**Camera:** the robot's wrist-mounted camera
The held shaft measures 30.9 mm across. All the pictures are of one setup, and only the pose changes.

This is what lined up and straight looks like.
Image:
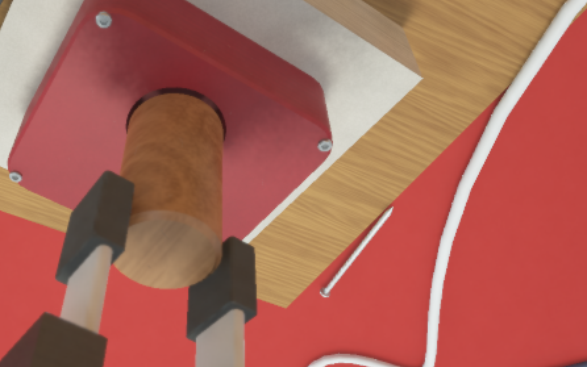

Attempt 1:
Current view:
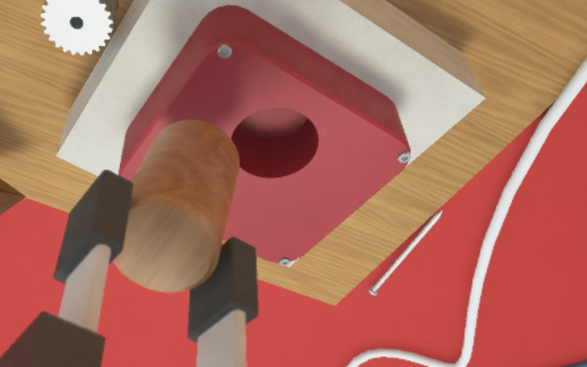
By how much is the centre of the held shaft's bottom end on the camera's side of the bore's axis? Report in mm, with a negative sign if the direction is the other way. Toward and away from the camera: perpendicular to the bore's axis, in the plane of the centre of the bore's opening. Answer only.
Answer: 13.5
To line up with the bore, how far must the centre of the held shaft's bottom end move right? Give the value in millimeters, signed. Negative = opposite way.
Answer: 28.2
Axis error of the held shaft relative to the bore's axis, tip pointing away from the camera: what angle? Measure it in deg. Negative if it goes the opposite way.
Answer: 14
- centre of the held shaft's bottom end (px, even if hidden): [194, 161]
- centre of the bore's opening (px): [273, 144]
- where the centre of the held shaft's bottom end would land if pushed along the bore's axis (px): [196, 118]
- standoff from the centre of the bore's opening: 24.6 mm

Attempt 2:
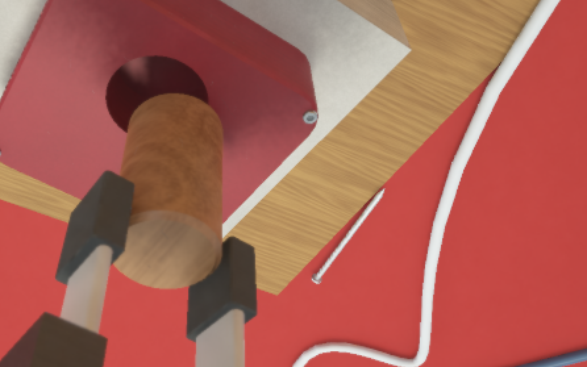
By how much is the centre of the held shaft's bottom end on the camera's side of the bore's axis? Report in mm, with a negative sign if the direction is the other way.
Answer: -9.1
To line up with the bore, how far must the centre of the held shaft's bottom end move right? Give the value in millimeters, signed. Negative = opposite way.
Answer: -7.1
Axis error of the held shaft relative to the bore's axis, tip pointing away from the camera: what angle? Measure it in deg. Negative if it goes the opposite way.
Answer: 0
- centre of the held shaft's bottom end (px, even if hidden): [175, 130]
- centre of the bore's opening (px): [156, 101]
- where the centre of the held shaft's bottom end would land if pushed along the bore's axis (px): [176, 127]
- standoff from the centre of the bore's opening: 1.7 mm

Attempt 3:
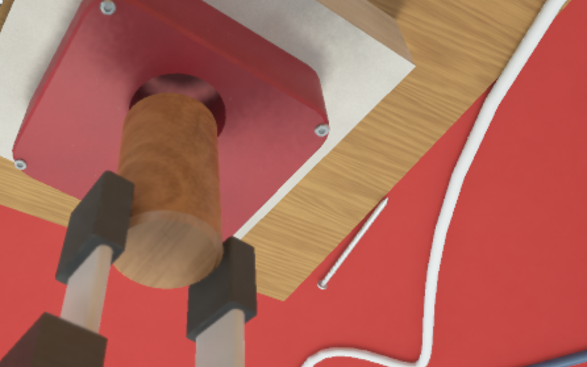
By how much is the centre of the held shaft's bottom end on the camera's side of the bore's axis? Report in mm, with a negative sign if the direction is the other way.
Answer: 0.3
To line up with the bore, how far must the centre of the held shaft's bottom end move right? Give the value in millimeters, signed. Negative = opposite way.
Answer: 2.0
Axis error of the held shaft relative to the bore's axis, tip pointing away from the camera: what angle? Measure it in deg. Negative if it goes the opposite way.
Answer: -1
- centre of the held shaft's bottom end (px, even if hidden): [169, 129]
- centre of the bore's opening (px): [177, 116]
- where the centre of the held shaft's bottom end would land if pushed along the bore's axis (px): [171, 115]
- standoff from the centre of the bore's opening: 8.4 mm
